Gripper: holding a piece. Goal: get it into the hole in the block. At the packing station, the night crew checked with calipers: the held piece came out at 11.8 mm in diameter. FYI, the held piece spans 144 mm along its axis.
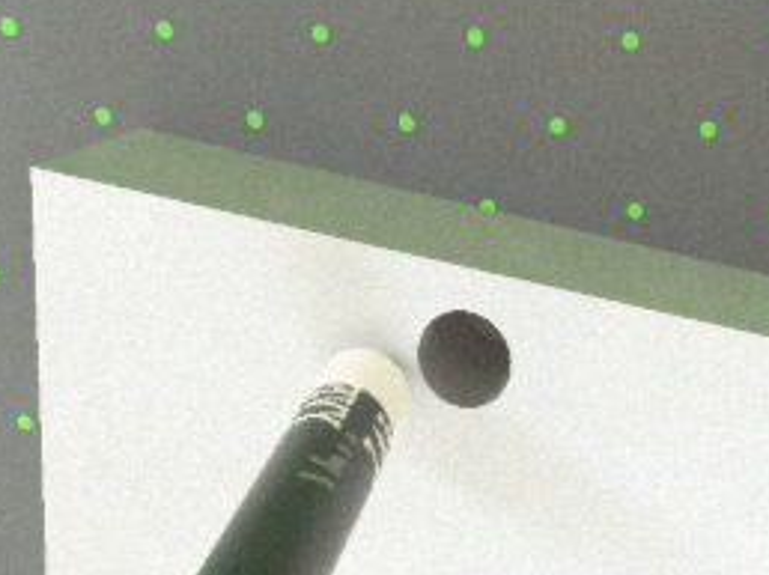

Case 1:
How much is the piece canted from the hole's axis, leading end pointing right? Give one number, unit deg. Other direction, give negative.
-1

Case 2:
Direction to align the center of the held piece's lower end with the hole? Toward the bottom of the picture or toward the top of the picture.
Up

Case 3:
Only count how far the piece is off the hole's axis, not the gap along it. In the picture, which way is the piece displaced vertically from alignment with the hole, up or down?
Down

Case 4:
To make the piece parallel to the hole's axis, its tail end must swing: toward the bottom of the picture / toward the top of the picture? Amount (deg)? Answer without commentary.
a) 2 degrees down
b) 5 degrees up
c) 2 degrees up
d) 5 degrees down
b

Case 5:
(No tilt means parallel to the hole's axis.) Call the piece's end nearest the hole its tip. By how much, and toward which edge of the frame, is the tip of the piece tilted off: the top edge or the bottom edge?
5° toward the top edge

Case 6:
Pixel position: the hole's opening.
[464, 360]

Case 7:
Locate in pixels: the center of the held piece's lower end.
[366, 390]

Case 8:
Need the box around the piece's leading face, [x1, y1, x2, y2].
[329, 353, 403, 427]

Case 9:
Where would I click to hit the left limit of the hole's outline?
[417, 360]

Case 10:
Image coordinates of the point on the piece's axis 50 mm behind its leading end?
[282, 546]

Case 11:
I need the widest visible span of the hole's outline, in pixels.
102 px

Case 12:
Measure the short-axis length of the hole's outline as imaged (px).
90 px

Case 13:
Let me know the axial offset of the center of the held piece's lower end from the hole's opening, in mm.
2.1 mm

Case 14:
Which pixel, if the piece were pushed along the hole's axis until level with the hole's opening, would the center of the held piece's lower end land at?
[370, 386]

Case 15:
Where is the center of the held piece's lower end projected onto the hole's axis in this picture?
[462, 363]
